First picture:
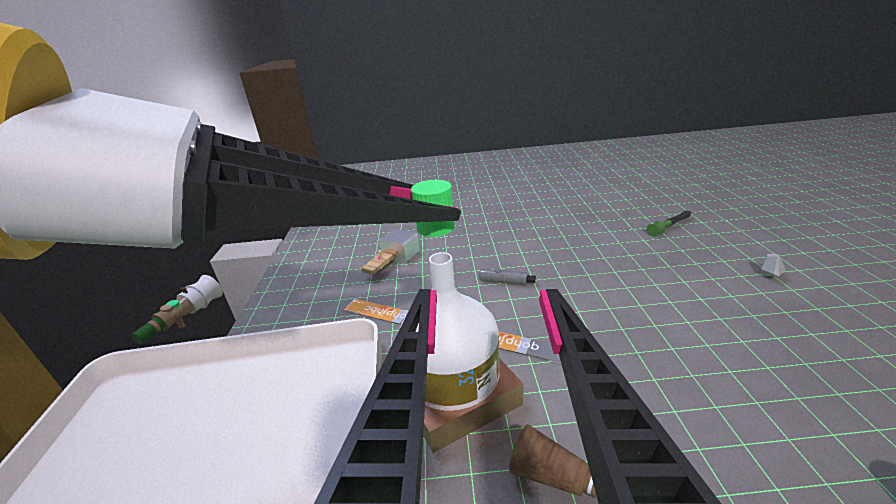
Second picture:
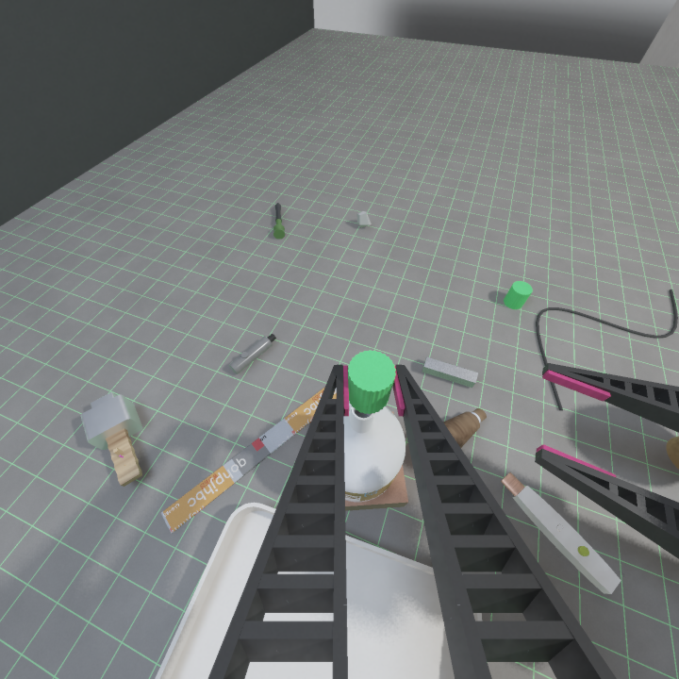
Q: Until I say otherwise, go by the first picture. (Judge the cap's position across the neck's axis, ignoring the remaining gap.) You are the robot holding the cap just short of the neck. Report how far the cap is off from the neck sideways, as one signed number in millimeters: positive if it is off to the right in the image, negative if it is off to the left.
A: -1 mm

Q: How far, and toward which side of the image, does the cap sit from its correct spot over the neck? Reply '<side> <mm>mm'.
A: left 1mm

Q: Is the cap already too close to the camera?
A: Yes
